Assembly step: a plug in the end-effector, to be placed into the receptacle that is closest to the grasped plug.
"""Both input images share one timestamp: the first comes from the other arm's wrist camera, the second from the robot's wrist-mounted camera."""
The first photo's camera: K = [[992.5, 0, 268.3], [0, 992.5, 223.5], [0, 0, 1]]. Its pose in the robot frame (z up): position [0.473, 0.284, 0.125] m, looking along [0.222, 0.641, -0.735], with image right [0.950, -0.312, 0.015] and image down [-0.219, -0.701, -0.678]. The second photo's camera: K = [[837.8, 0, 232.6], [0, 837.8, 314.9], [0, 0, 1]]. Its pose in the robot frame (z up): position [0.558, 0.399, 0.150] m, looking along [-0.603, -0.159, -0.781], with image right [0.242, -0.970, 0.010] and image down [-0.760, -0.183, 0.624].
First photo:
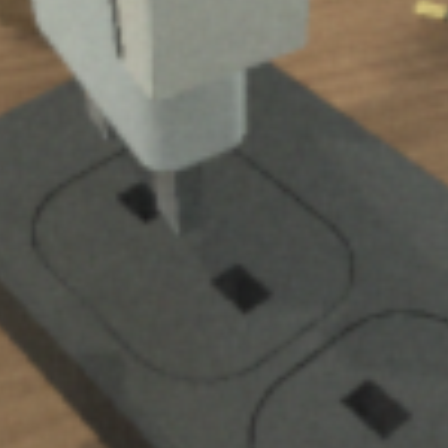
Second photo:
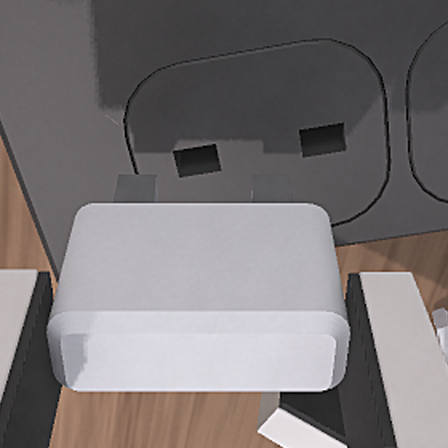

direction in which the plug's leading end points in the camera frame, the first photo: [-0.02, 0.68, 0.73]
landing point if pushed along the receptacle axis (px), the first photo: [148, 207]
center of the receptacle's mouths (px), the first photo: [190, 243]
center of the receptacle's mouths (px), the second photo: [259, 150]
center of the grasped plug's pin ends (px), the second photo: [204, 183]
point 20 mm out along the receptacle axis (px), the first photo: [184, 140]
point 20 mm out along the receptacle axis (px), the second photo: [264, 211]
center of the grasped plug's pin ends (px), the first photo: [144, 169]
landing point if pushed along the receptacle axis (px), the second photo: [205, 160]

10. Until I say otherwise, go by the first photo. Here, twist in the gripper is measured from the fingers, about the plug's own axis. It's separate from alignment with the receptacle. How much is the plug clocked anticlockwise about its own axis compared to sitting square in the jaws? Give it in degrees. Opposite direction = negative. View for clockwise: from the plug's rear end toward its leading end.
0

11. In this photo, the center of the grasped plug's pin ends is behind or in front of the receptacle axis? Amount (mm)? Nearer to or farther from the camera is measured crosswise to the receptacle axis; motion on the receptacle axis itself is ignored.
7.8 mm behind
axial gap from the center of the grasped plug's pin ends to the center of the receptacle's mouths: 7.8 mm
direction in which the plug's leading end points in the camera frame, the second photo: [-0.01, -0.62, 0.78]

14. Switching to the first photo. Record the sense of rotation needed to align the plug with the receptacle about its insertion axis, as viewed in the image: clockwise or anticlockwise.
anticlockwise

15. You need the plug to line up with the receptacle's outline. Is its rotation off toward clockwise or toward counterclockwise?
It's off toward clockwise.
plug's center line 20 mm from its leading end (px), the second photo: [202, 251]

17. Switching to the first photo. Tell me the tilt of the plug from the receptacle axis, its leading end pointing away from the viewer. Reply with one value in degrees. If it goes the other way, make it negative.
0

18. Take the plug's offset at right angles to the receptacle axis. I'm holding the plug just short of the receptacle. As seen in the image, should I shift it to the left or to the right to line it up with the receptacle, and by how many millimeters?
To the right, 5.7 mm

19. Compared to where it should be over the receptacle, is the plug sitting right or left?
left
